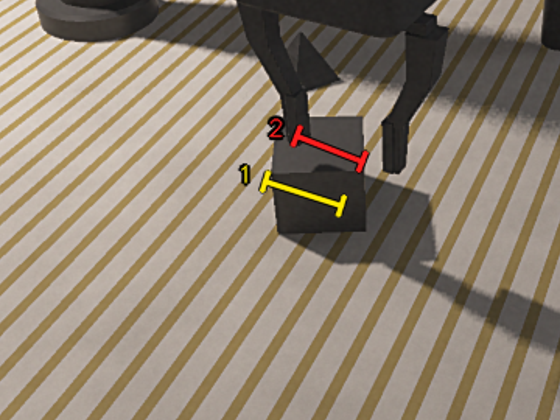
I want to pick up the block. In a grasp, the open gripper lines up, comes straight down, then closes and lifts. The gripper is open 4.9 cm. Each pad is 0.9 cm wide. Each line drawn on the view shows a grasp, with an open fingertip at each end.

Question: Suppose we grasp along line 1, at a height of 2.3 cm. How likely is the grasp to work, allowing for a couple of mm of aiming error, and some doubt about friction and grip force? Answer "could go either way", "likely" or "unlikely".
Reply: unlikely
